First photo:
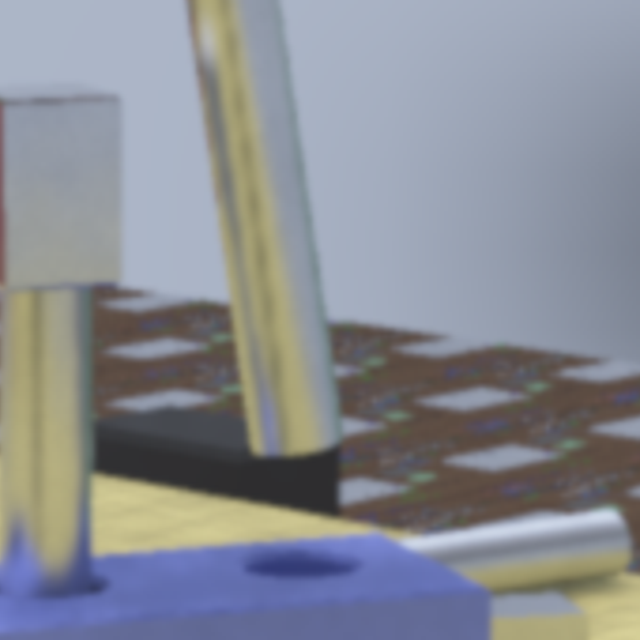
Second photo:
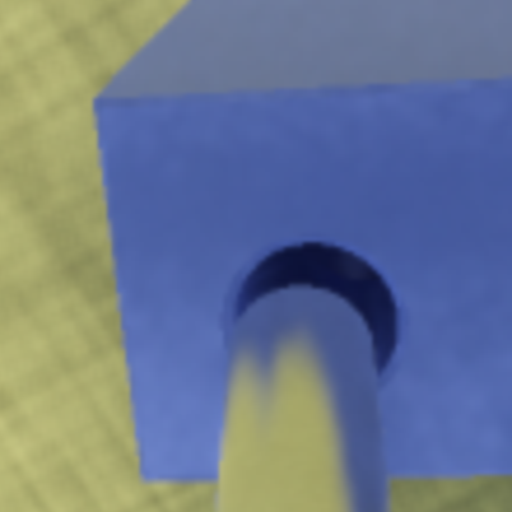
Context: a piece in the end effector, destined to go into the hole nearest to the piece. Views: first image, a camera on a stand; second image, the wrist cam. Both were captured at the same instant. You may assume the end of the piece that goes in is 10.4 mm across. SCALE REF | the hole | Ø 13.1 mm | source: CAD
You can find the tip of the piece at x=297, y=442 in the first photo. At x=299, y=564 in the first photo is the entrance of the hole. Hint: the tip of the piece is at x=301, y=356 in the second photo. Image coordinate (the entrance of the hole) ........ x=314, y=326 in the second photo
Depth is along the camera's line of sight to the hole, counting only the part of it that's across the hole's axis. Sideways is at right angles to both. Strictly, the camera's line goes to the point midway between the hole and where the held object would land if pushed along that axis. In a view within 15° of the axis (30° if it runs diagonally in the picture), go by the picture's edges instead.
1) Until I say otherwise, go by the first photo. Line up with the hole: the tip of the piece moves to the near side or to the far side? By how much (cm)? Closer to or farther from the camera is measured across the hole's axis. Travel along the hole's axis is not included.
0.3 cm to the far side
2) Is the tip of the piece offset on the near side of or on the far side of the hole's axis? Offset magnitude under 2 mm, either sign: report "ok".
near side
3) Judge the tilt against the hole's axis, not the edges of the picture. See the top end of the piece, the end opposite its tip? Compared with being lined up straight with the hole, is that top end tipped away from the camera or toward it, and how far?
Toward the camera, 3 degrees.
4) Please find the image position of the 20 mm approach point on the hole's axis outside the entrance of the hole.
x=299, y=390
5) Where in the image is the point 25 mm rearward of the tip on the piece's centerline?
x=266, y=227
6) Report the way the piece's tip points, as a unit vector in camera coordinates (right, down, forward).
[0.15, 0.98, 0.15]
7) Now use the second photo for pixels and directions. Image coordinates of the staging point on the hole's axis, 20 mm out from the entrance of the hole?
x=274, y=423
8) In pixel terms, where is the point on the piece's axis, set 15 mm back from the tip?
x=302, y=436
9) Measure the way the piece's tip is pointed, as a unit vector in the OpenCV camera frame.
[-0.01, -0.44, 0.90]
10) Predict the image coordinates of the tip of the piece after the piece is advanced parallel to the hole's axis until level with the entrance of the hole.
x=328, y=290
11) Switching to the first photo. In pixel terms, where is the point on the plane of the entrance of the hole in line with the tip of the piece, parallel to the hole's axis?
x=297, y=570
